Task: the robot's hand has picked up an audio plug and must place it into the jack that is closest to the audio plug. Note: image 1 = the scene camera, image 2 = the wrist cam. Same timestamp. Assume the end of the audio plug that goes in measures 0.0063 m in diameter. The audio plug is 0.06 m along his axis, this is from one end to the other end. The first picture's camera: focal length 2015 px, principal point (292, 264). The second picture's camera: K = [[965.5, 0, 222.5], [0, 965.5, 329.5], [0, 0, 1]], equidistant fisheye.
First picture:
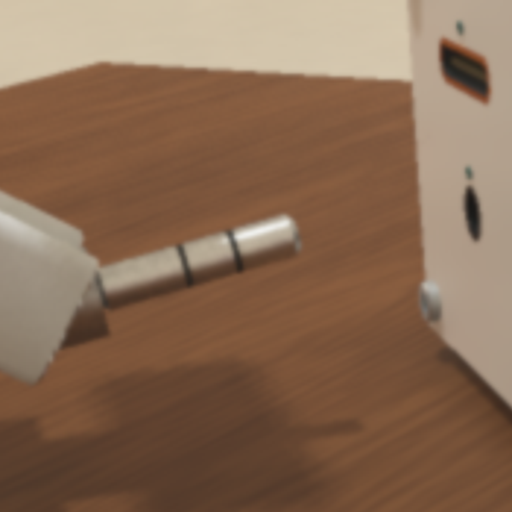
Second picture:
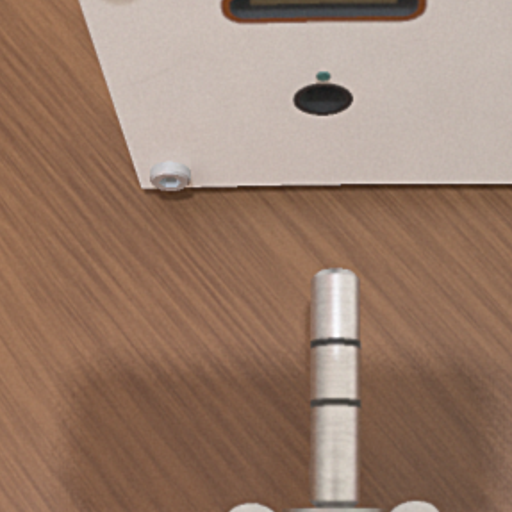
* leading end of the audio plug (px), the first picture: (296, 233)
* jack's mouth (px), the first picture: (472, 213)
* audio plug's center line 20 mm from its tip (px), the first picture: (164, 272)
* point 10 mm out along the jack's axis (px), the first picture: (407, 222)
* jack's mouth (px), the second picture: (323, 99)
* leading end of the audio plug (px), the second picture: (335, 272)
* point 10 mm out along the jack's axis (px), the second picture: (325, 160)
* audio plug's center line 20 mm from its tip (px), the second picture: (335, 428)
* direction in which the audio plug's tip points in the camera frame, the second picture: [0.02, -0.98, 0.19]
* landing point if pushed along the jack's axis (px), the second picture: (328, 96)
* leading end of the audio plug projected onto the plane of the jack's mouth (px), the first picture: (474, 209)

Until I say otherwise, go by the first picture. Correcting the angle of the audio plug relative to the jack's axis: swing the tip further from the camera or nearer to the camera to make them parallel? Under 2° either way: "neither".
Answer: further

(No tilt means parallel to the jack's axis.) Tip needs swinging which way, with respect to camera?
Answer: Away from the camera.

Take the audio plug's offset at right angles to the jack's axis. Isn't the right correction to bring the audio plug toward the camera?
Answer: No

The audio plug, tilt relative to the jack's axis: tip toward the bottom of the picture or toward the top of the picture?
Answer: up
